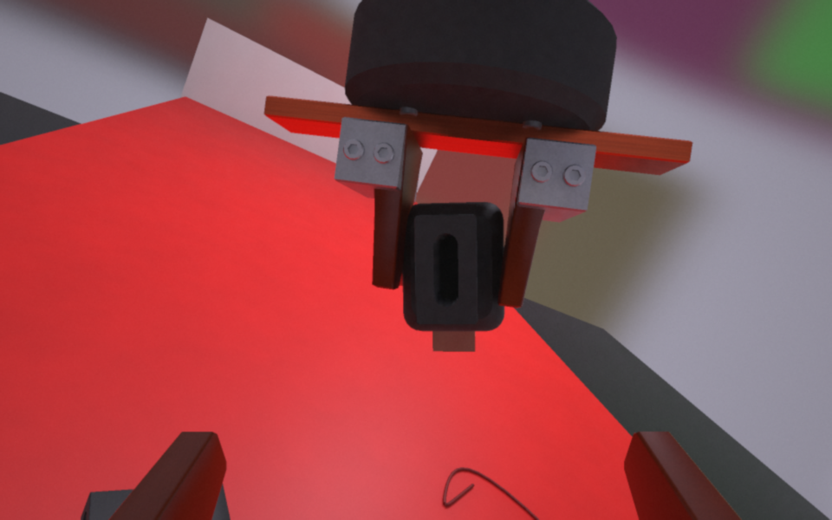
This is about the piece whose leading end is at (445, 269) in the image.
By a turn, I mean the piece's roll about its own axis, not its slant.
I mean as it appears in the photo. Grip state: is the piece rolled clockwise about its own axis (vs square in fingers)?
No

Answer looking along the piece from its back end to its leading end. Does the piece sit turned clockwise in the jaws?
Yes

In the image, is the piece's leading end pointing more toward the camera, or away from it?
Toward

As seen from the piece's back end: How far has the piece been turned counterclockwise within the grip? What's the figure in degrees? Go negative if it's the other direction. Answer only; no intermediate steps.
-9
